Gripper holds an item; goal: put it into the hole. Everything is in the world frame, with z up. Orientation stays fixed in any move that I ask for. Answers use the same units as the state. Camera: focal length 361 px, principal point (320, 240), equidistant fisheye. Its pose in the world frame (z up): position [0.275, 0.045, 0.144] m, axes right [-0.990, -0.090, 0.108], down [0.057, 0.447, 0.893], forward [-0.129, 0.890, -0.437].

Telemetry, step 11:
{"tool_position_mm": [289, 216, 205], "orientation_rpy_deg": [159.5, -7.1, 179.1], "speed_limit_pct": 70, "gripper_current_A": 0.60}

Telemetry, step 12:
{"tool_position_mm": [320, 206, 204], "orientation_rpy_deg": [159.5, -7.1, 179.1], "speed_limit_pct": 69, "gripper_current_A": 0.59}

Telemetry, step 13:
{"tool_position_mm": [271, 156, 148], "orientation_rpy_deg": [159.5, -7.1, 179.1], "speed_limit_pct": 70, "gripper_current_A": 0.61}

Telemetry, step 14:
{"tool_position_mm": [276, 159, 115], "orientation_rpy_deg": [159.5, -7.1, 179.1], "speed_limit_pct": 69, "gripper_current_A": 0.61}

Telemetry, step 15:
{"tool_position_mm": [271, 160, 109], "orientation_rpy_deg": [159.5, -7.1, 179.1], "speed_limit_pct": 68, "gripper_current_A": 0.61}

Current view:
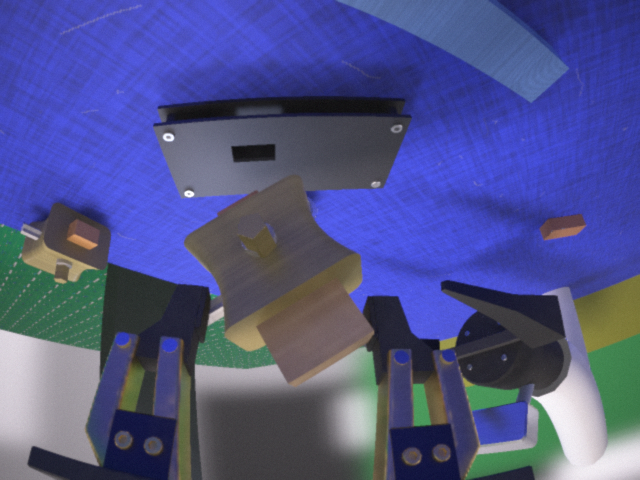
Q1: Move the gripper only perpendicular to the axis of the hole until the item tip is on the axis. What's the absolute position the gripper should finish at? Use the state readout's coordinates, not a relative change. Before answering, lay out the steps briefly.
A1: Now at [271, 160, 109]
Move by [-5, 0, 0]
x: 271 - 5 = 266
y: 160 + 0 = 160
z: 109 + 0 = 109
Answer: [266, 160, 109]
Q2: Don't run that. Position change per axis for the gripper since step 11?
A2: [-18, -56, -96]
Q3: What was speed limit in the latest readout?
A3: 68%
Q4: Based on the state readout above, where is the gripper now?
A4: [271, 160, 109]
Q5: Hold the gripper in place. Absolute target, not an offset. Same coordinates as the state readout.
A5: [271, 160, 109]
